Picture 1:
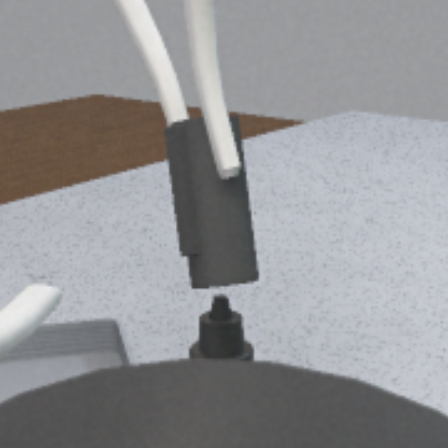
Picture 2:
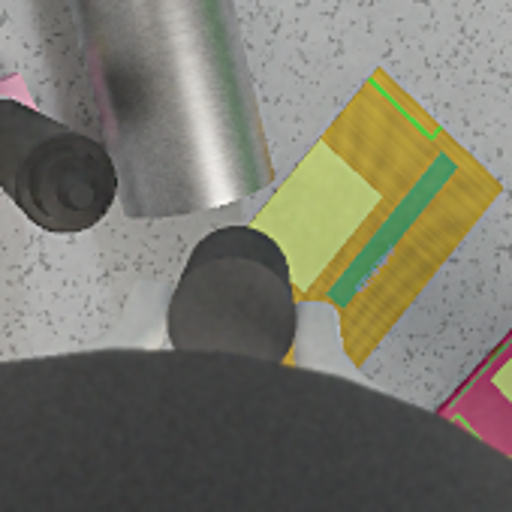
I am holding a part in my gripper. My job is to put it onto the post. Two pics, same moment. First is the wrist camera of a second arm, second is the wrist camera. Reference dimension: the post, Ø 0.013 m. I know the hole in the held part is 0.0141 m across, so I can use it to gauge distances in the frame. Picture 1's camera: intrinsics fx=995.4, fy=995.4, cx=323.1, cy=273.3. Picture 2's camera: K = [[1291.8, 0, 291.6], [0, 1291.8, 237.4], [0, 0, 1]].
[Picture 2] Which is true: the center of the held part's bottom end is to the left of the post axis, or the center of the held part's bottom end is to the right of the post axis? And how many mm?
22.4 mm right
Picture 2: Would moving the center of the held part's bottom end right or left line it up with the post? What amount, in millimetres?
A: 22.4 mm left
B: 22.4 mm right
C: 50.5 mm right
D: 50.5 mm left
A
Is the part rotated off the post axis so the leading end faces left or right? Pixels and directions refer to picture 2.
right
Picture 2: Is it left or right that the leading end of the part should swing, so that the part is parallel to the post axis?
left
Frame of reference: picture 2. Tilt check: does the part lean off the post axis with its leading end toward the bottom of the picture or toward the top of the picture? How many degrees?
4° down
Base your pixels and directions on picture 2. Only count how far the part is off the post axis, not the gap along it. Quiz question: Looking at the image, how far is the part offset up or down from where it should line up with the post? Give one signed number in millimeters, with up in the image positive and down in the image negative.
-12.5 mm
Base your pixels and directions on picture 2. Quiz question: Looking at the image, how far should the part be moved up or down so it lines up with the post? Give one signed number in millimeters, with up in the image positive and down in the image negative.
+12.5 mm
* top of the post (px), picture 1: (220,296)
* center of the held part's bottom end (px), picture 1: (225,284)
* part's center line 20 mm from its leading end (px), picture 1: (215,203)
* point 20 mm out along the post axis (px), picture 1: (219,226)
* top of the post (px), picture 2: (81,195)
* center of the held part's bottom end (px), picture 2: (237,277)
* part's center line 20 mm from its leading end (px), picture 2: (234,297)
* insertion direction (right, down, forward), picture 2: [-0.32, -0.16, 0.93]
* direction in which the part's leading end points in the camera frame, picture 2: [-0.02, -0.11, 0.99]
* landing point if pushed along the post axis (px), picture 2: (216,262)
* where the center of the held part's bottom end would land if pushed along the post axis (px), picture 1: (226,332)
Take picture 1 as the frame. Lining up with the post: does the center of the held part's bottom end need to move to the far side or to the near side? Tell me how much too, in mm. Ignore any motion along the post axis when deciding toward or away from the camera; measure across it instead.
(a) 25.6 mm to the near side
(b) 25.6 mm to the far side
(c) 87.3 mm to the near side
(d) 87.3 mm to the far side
b
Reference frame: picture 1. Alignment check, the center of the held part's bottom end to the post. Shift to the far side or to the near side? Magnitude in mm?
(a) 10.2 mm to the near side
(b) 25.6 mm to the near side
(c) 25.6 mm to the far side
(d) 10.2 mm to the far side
c
